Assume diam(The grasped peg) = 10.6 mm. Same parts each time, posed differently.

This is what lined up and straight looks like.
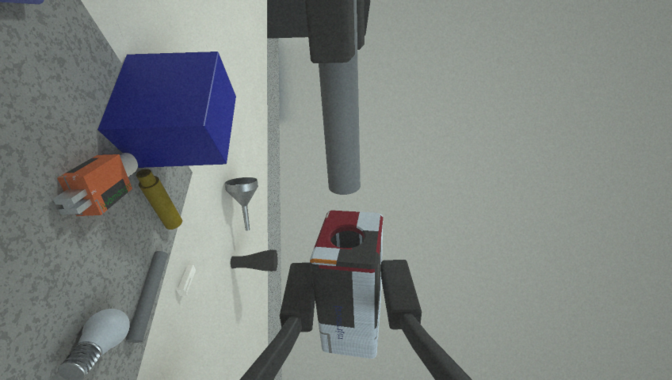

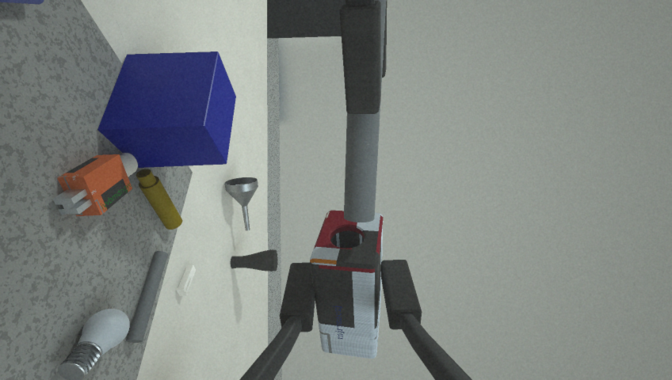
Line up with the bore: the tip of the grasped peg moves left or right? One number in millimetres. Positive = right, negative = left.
-4.5
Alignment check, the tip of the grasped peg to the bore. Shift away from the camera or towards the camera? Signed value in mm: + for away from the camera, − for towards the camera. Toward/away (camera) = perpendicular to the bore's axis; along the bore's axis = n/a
+2.0
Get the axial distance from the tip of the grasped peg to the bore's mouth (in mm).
9.3 mm

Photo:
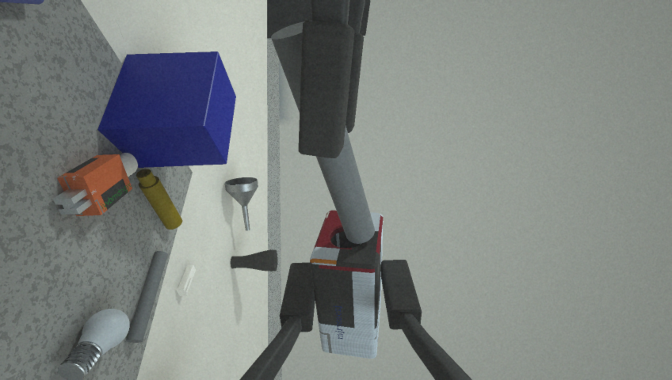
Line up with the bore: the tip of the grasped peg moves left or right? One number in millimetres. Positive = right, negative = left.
-4.9
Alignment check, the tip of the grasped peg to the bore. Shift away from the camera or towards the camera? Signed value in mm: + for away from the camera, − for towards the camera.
+1.0
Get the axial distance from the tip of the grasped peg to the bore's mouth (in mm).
2.3 mm

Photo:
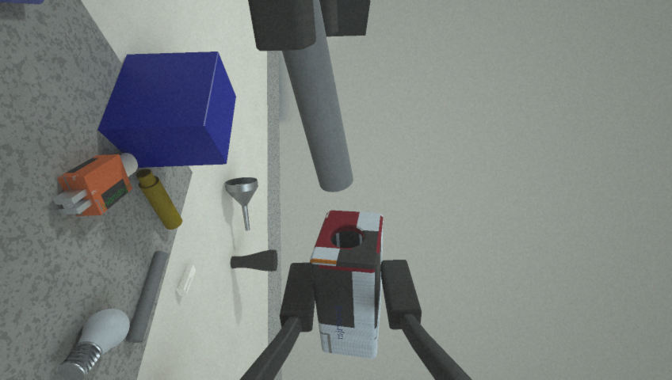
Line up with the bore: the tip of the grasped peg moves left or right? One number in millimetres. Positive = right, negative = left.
+2.5
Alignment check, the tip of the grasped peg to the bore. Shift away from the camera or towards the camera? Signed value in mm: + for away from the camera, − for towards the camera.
+5.7
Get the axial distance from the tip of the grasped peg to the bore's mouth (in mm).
26.2 mm

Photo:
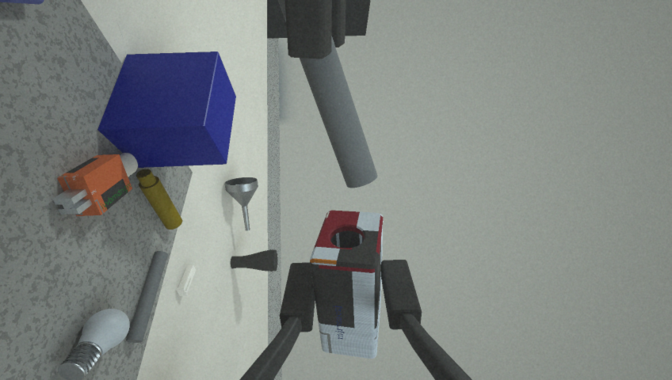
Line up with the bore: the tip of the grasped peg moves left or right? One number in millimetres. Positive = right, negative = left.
-5.8
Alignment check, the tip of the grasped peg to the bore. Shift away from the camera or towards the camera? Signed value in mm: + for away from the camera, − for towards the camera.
+0.7
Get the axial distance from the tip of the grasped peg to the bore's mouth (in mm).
23.3 mm
